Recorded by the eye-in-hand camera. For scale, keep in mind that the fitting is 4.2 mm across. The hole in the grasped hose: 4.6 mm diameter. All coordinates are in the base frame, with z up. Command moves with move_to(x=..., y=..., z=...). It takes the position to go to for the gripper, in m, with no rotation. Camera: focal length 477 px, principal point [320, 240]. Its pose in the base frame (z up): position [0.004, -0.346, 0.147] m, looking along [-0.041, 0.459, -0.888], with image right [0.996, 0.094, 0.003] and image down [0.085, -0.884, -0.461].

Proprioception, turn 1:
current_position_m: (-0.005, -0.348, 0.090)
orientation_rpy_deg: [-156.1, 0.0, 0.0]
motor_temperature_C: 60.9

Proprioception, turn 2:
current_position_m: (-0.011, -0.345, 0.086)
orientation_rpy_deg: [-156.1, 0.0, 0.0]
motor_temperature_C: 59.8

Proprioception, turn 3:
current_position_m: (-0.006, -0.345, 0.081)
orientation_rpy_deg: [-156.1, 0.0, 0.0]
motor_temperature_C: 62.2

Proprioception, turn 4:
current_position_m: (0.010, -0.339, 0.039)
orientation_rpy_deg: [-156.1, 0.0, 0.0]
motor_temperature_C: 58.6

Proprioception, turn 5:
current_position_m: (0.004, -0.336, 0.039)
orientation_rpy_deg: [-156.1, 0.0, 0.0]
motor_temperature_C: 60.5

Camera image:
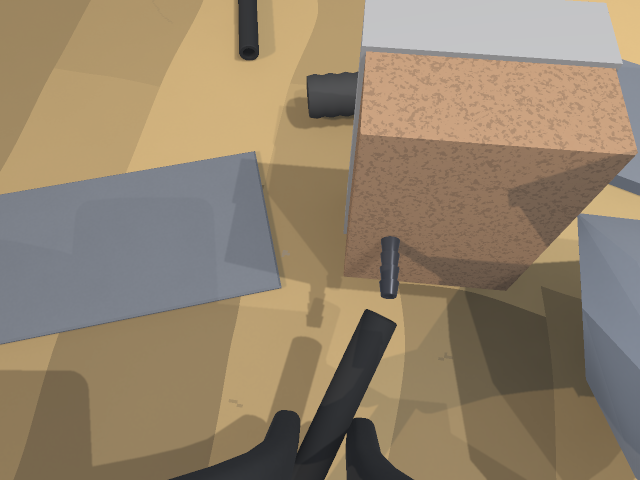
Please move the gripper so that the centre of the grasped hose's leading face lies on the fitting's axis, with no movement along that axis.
move_to(x=0.005, y=-0.336, z=0.039)
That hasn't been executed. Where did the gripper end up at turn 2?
(-0.011, -0.345, 0.086)
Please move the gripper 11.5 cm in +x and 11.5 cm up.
move_to(x=0.119, y=-0.336, z=0.154)
